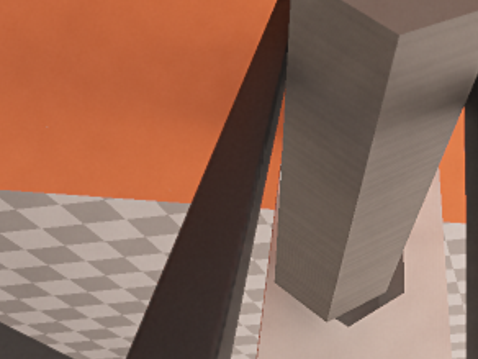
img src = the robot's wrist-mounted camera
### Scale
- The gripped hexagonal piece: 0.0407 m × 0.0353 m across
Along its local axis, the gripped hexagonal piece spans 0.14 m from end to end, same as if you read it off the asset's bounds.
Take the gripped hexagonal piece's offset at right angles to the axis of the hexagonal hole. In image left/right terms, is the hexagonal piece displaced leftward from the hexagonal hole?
Yes
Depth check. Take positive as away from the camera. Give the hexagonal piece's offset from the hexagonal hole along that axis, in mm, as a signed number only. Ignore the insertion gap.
-1.6
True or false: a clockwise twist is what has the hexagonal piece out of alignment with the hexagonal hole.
True
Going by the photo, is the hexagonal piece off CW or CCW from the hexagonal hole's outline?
It's off 4° CW.
